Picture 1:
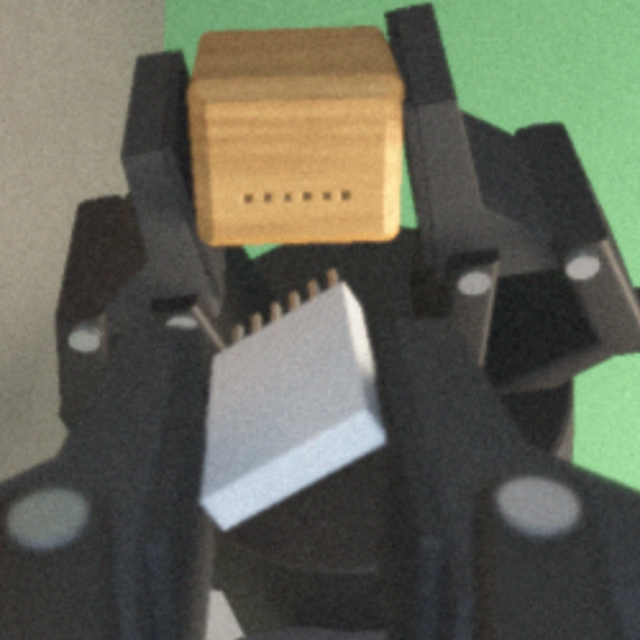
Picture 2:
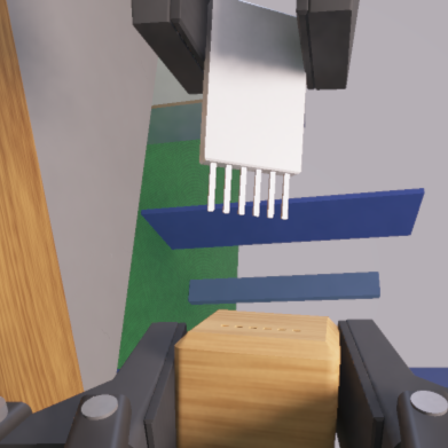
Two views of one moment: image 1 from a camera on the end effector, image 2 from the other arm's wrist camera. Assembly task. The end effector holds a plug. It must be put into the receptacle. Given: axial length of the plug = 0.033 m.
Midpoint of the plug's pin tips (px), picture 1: (284, 300)
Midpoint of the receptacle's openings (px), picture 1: (296, 197)
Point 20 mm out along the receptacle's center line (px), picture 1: (301, 276)
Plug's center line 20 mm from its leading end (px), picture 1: (289, 392)
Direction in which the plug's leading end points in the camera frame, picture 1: [-0.01, -0.35, 0.94]
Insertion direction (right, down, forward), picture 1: [-0.01, -0.46, 0.89]
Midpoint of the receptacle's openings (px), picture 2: (260, 327)
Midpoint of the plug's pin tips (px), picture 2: (248, 215)
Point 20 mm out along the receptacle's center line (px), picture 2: (263, 212)
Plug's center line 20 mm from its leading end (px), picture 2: (254, 91)
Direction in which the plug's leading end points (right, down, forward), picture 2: [-0.06, 1.00, 0.01]
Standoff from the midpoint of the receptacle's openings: 19 mm
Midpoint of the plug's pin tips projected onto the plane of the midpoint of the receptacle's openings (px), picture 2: (245, 331)
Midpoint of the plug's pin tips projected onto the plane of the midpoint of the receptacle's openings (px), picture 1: (282, 221)

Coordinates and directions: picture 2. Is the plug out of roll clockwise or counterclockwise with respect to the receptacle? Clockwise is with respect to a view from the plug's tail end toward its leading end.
Counterclockwise

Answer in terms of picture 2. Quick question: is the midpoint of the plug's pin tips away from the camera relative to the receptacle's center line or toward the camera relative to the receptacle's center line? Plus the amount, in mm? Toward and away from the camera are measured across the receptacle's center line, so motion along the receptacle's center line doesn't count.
Toward, 3 mm

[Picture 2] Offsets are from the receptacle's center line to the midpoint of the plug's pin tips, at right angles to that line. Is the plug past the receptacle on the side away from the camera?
No

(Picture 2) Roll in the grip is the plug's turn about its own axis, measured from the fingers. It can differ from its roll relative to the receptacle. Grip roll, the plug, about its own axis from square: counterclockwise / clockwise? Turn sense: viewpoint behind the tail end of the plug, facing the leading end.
Counterclockwise

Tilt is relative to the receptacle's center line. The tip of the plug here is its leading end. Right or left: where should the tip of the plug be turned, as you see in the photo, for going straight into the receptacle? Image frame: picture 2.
right

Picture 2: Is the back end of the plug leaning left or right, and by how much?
Right, 2°

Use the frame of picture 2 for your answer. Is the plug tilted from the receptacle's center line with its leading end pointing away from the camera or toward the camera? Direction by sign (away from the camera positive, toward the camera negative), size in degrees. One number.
-7

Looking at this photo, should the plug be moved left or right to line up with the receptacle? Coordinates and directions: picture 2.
It should be moved right.

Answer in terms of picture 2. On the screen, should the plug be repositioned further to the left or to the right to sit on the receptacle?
It should be repositioned further to the right.
